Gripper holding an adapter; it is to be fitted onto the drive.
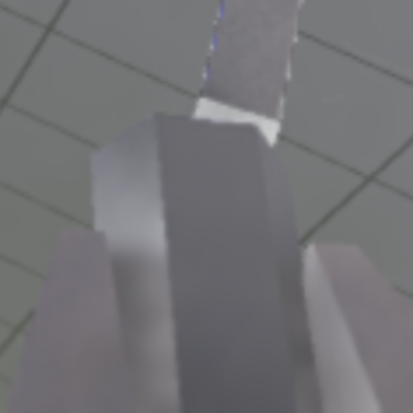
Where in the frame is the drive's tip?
[233, 130]
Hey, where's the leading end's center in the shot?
[188, 158]
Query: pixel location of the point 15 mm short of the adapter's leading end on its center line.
[209, 362]
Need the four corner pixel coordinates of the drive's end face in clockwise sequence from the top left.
[199, 96], [280, 122], [267, 163], [189, 137]
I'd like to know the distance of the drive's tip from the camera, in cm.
13.1 cm
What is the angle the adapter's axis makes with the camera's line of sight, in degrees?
62°
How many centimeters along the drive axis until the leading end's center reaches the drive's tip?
0.47 cm
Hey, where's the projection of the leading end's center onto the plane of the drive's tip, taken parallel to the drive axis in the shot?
[200, 107]
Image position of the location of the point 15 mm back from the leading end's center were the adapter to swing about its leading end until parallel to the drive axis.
[145, 347]
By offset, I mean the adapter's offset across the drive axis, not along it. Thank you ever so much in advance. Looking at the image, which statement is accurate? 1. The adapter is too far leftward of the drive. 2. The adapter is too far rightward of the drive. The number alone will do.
1
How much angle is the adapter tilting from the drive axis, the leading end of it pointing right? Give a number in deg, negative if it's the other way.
-17
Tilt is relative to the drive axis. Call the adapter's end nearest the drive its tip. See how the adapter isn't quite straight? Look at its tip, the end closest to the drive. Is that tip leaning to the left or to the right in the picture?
Left
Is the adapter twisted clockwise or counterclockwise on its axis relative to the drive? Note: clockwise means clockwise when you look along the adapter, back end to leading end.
counterclockwise
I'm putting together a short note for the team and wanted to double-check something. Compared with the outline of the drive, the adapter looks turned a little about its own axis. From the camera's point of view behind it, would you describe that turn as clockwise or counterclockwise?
Counterclockwise
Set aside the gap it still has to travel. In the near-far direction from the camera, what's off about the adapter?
It's too near the camera.
